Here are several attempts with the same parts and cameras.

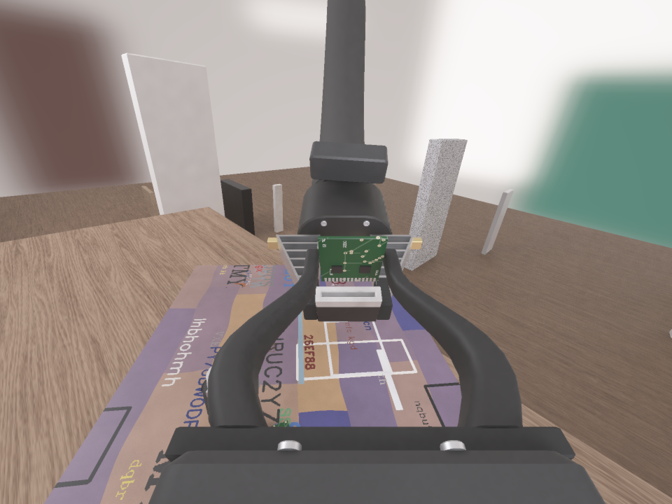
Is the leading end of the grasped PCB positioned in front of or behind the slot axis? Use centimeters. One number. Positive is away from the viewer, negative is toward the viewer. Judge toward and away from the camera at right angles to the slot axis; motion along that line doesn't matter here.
0.0
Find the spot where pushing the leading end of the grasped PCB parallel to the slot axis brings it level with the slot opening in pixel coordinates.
[348, 293]
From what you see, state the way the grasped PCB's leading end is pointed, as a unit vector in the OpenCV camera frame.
[0.00, 0.60, 0.80]

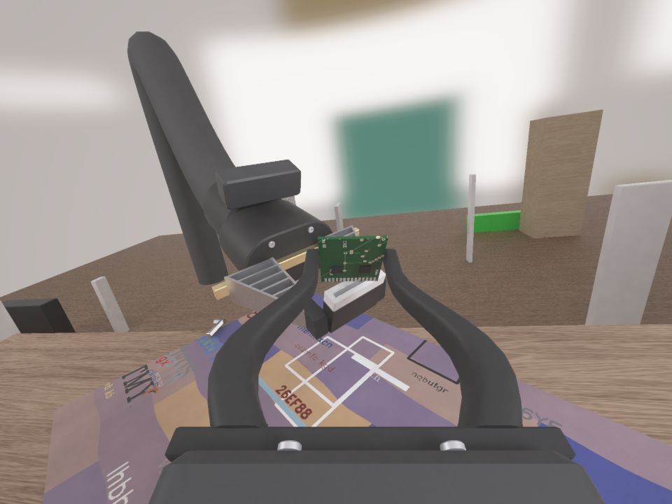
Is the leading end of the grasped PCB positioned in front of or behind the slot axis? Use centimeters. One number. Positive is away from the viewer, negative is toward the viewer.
-0.5
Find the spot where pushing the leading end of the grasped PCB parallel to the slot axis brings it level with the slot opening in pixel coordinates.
[348, 287]
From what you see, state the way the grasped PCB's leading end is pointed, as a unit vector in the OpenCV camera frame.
[0.00, 0.60, 0.80]

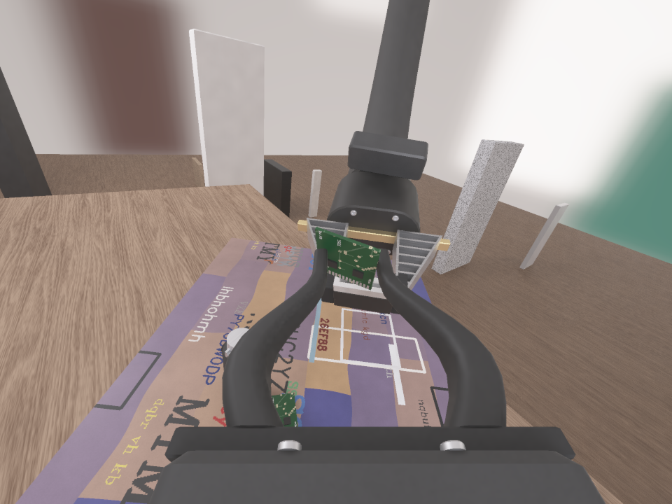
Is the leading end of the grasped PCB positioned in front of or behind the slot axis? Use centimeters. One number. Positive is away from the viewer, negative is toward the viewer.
-0.8
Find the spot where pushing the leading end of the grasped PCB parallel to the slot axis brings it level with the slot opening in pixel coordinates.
[344, 292]
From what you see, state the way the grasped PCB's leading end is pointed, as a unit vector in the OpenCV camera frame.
[0.00, 0.56, 0.83]

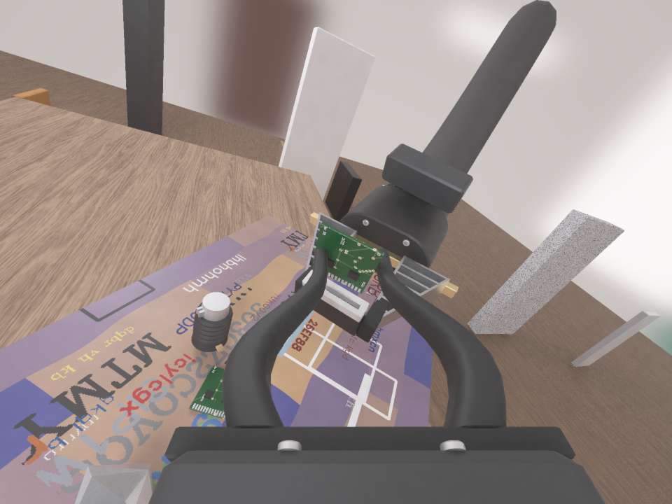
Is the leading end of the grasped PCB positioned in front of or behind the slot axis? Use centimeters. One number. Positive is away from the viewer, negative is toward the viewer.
0.3
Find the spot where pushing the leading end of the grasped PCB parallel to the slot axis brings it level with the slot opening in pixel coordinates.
[336, 286]
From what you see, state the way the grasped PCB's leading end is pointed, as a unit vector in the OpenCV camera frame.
[-0.18, 0.58, 0.79]

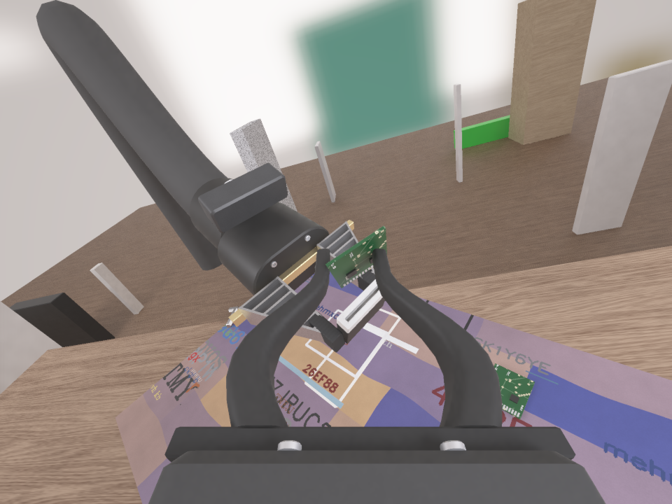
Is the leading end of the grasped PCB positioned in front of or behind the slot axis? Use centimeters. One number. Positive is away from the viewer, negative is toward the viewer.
0.6
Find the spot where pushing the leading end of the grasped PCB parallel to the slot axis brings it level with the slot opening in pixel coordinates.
[360, 291]
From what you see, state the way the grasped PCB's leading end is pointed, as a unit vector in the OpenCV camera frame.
[0.19, 0.38, 0.91]
